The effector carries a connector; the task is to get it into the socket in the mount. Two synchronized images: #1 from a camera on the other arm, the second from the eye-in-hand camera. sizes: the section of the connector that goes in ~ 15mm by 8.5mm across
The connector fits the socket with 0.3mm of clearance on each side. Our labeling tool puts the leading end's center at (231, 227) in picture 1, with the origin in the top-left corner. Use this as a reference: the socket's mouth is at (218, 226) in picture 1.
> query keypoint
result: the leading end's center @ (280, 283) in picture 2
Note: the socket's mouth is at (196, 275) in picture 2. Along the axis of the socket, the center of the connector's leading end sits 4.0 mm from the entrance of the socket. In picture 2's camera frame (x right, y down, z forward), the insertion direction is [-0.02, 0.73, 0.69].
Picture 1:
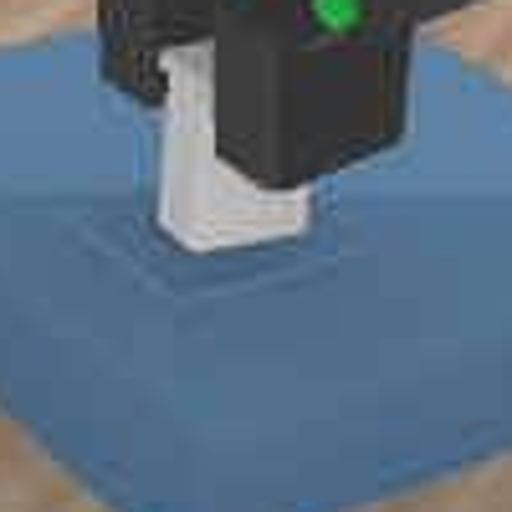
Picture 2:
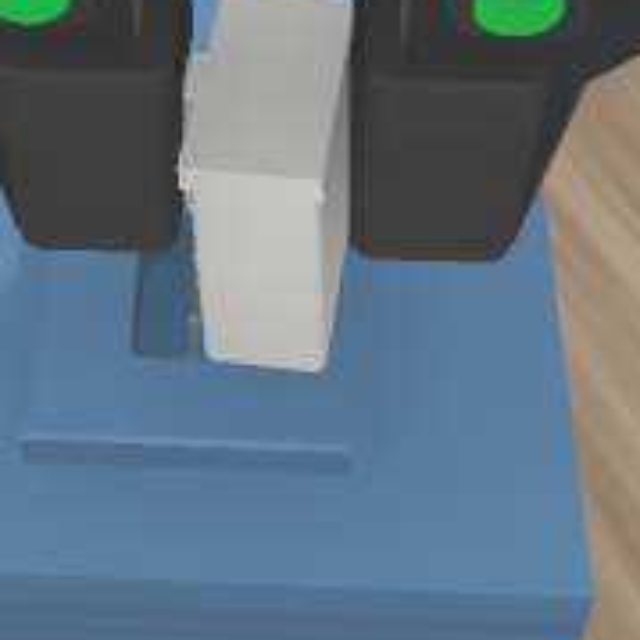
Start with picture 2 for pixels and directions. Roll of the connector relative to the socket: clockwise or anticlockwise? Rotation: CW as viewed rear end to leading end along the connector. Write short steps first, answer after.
Across its leading end, its midline runs from (222, 277) to (338, 289)
Matched to the socket, that would run from (222, 283) to (339, 283)
So it's rolled about 8° clockwise
Answer: Clockwise

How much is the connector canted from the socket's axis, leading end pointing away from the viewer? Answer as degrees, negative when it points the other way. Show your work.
If it were straight, the connector would be seen about 39° from end-on
It's seen about 38° from end-on
Its rear end leans 39 - 38 = 1° toward the viewer, so its leading end points away from the viewer
Answer: 1

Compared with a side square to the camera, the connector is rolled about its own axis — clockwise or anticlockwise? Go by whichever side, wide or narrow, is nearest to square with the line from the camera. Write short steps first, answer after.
Across its leading end, its midline runs from (222, 277) to (338, 289)
Square to the camera, that would run from (222, 286) to (339, 280)
So it's rolled about 11° clockwise
Answer: Clockwise

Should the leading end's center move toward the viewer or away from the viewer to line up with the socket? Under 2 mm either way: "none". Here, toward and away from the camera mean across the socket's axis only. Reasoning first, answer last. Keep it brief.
Picture 2: leading end at (280, 283), socket at (196, 275)
Picture 1: leading end at (231, 227), socket at (218, 226)
Let g be the gap along the axis, d the offset away from picture 2's camera, and s the offset to the right in picture 2
s ≈ 6.3 mm
In picture 2 it looks -0.5 mm out along the axis: 0.63 g + 0.78 d - 0.03 s = -0.5
In picture 1 it looks 0.0 mm out along the axis: 0.88 g + 0.33 d - 0.36 s = 0.0
Solving: g = 3.9 mm, d = -3.6 mm
Answer: Away

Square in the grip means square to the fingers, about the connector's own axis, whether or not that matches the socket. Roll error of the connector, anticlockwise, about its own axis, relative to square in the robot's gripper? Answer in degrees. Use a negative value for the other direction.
-8

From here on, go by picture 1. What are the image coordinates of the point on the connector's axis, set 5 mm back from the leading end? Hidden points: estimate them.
(235, 187)

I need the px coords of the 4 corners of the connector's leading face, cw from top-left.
(155, 222), (268, 201), (308, 232), (192, 255)

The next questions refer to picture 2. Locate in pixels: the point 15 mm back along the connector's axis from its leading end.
(273, 142)

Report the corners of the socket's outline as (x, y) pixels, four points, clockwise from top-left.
(144, 195), (258, 200), (253, 362), (128, 357)

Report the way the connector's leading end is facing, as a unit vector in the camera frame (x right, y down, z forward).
[0.05, 0.72, 0.69]

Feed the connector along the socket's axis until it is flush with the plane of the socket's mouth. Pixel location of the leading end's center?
(278, 317)

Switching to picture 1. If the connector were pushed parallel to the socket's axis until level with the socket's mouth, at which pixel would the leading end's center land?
(227, 258)
